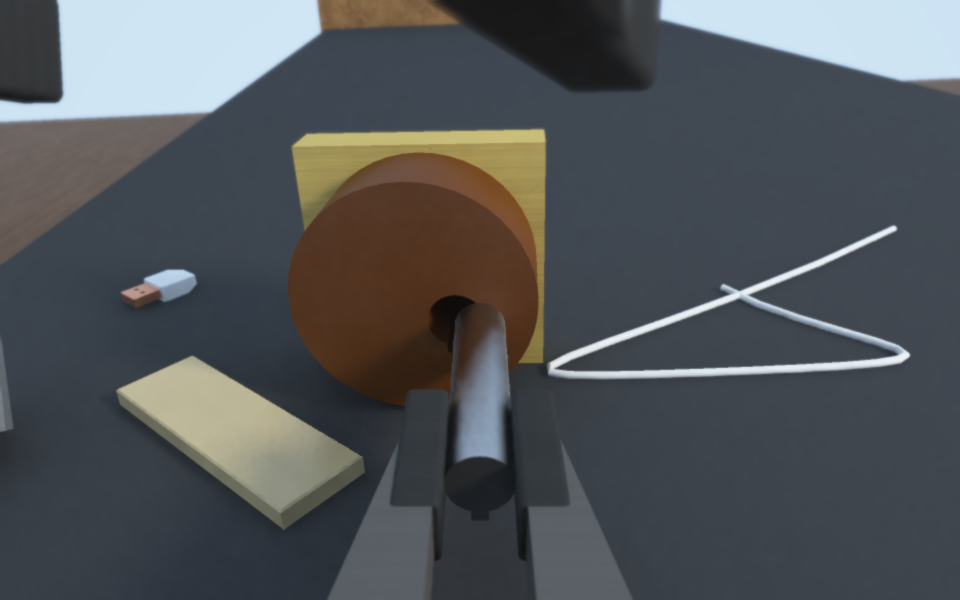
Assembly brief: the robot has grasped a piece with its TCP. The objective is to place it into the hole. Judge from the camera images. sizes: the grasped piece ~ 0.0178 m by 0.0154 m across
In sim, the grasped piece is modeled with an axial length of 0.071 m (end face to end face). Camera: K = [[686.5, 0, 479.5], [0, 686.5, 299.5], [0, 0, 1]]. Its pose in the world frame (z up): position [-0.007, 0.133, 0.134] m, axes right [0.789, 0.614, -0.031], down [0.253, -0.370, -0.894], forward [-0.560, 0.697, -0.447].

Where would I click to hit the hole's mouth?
(456, 320)
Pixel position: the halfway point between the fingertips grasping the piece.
(480, 414)
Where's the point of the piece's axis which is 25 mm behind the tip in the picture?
(480, 369)
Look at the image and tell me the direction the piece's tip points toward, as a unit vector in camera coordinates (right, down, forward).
[0.00, -0.45, 0.90]
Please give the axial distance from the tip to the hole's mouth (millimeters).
1
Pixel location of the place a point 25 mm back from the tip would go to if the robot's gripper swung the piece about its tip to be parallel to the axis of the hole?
(474, 369)
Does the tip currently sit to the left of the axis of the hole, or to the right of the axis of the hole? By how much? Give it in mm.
7 mm right
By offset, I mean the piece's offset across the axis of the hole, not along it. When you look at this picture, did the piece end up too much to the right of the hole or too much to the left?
right
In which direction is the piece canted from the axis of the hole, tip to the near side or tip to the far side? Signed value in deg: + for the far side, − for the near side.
1
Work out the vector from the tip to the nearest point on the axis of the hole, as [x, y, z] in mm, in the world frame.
[-6.0, -4.2, 1.3]
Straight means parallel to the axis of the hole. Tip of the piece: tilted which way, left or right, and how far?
3° to the left
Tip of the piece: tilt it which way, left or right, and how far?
3° to the right
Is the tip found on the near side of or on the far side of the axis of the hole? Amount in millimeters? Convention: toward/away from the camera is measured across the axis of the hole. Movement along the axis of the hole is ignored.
0 mm
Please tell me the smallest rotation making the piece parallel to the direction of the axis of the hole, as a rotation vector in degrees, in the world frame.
[0, 0, -3]
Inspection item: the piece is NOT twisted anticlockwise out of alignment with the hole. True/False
True
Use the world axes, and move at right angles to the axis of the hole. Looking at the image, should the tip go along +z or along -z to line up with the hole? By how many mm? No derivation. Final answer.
1 mm +z
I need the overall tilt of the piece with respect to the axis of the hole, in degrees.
3
